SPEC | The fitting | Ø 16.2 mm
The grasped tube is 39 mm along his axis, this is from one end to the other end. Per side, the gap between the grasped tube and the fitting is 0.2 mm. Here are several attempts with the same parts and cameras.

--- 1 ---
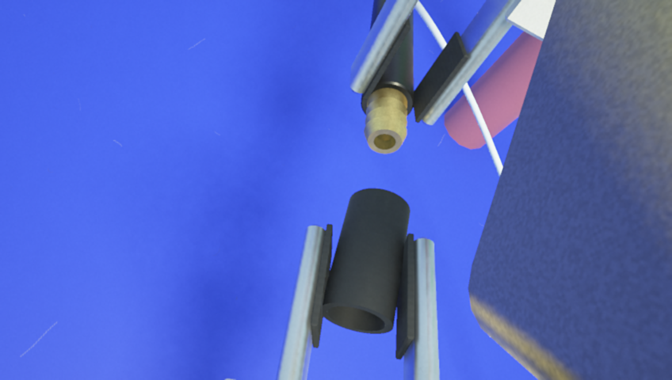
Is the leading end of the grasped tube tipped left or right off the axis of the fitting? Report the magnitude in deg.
Right, 6.5 degrees
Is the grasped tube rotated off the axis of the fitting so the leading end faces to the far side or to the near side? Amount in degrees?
Near side, 0.1 degrees
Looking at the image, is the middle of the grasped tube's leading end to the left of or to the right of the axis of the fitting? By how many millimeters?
Left, 0.5 mm

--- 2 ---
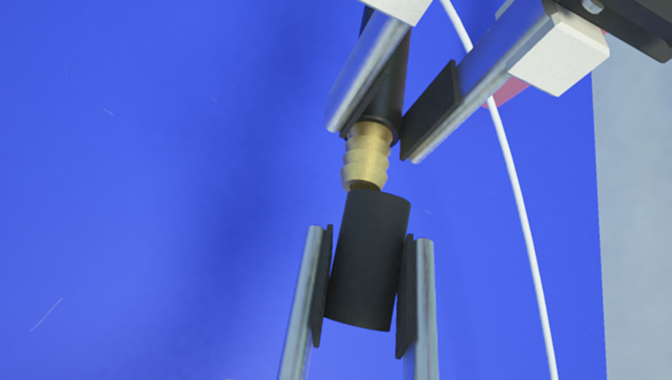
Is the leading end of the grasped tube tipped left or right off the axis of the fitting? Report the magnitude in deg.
Right, 3.0 degrees
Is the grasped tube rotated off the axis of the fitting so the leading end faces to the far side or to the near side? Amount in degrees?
Near side, 13.5 degrees
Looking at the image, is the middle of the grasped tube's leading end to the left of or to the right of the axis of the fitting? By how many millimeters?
Right, 6.1 mm

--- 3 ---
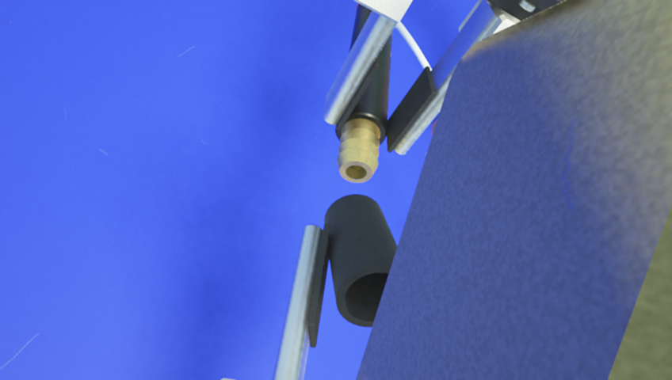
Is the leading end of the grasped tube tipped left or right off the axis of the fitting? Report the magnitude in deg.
Left, 11.7 degrees
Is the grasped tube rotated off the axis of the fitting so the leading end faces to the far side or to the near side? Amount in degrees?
Far side, 26.0 degrees
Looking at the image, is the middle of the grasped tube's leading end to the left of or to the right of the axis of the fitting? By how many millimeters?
Right, 1.1 mm

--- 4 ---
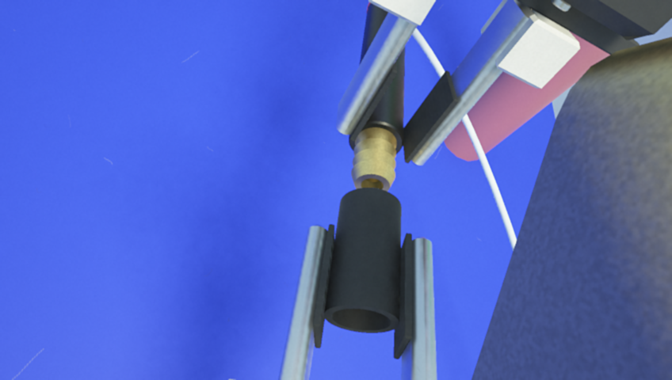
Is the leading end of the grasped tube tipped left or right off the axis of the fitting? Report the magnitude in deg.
0.0 degrees
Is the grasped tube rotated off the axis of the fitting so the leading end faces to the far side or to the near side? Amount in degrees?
0.0 degrees
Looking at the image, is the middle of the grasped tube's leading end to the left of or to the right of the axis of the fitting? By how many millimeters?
0.0 mm

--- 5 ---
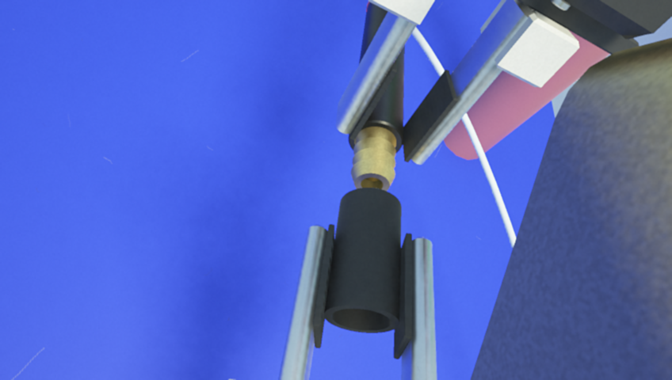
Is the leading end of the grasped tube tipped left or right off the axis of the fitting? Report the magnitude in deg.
Right, 0.1 degrees
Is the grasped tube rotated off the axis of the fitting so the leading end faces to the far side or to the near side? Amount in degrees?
Far side, 0.2 degrees
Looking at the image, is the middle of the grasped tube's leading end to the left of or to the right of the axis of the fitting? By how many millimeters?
Right, 0.1 mm

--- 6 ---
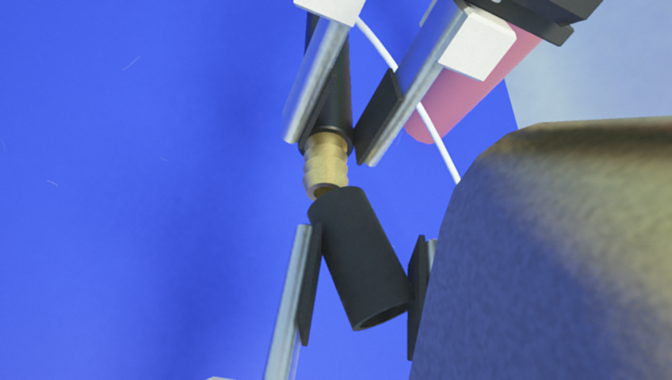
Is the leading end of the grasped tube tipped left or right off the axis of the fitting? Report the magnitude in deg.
Left, 21.2 degrees
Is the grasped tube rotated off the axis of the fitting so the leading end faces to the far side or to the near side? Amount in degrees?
Near side, 4.8 degrees
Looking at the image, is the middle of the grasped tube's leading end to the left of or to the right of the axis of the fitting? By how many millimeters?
Right, 3.7 mm
